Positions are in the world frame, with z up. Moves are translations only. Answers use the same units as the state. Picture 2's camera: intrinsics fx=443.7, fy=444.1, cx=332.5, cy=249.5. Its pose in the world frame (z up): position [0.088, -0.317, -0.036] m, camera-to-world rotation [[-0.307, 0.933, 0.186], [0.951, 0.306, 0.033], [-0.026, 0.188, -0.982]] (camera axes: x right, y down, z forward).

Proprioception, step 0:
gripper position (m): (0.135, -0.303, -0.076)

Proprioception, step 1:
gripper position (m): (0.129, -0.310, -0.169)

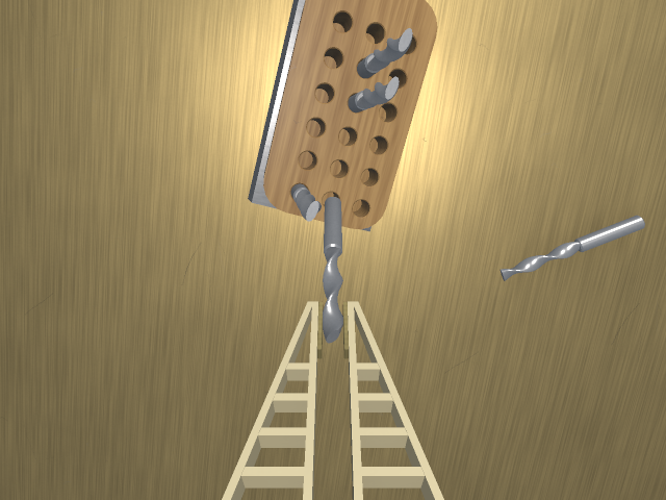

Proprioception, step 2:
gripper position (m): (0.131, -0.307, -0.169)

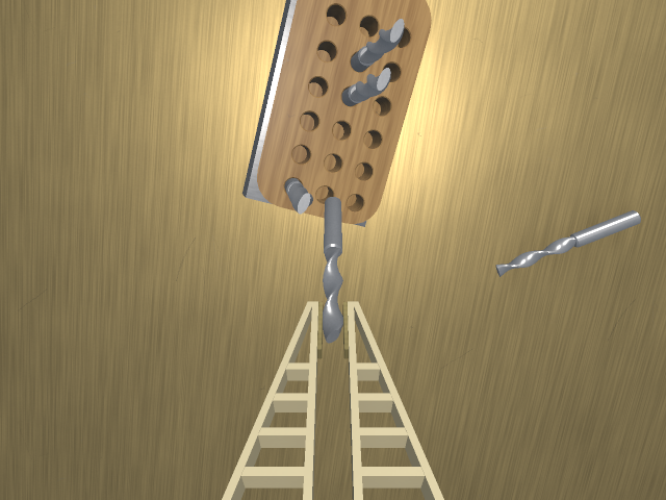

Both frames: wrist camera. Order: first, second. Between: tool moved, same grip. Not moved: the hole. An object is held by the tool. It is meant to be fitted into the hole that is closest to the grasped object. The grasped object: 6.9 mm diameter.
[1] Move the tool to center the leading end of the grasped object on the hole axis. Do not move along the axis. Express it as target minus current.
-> (-0.002, -0.003, 0.001)
